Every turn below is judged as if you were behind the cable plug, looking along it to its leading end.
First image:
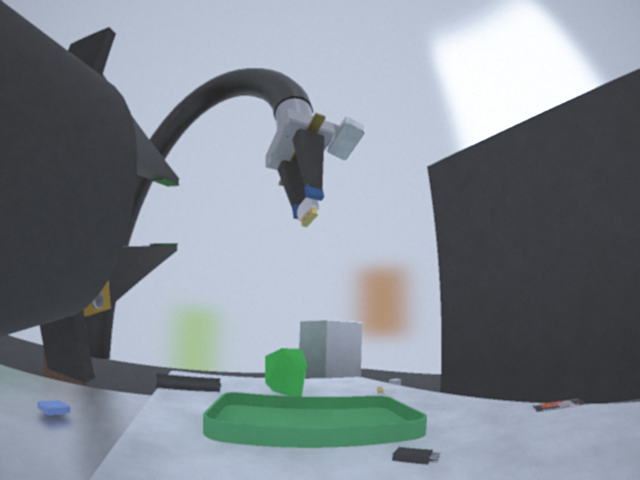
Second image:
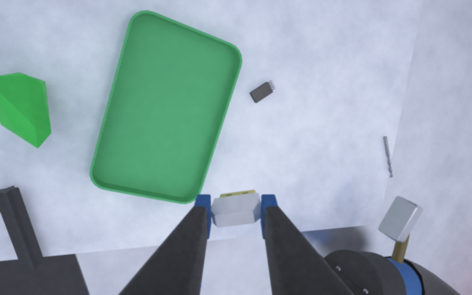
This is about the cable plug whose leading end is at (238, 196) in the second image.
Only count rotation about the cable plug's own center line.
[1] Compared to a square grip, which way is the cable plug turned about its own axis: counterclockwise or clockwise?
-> Counterclockwise
